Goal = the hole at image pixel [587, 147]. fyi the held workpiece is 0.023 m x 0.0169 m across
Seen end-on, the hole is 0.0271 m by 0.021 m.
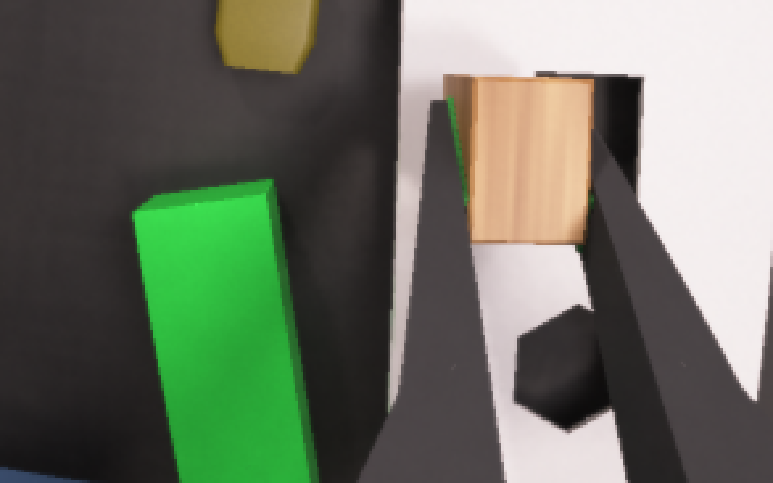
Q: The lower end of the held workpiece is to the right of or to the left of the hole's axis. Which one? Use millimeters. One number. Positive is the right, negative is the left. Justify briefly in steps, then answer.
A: Tip at (489, 141), hole at (587, 147)
Gap along the axis ≈ 7.8 mm
Pushed straight in, it lands at (483, 138)
Its miss has a component of 104.6 px to the left
Scale that way ≈ 5.36 px/mm
Offset = 104.6 / 5.36 = 19.5 mm
Answer: -19.5
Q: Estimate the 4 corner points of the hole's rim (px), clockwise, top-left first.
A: (534, 71), (644, 75), (637, 221), (528, 220)
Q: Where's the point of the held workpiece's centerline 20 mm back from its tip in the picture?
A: (509, 151)
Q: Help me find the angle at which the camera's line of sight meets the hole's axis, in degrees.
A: 15
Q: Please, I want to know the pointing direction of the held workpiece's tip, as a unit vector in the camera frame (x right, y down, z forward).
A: [0.03, -0.07, 1.00]
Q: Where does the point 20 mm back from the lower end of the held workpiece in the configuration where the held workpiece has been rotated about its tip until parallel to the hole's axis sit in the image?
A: (509, 151)
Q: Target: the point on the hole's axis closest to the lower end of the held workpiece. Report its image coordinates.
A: (598, 151)
